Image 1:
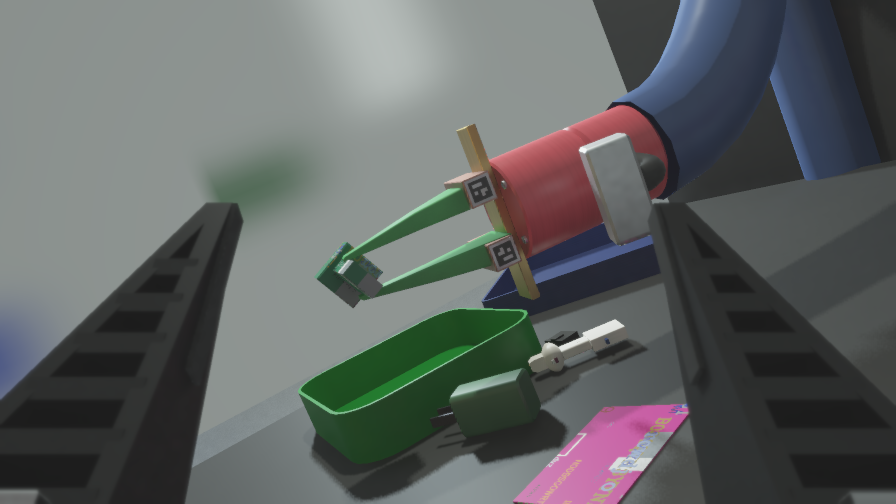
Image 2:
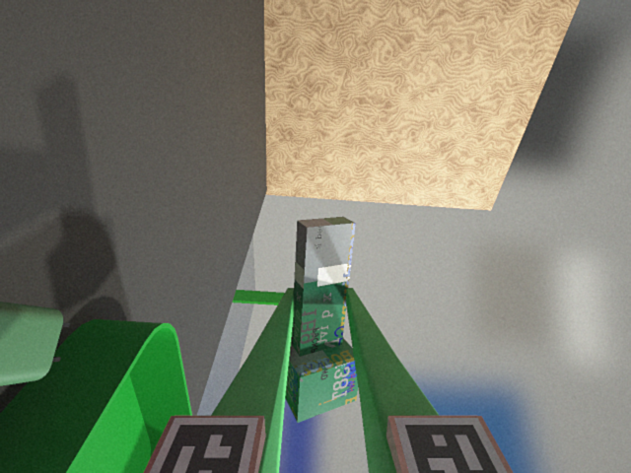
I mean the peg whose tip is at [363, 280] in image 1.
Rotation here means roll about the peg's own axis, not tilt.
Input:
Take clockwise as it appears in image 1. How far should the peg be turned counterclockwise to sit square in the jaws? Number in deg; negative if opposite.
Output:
-27
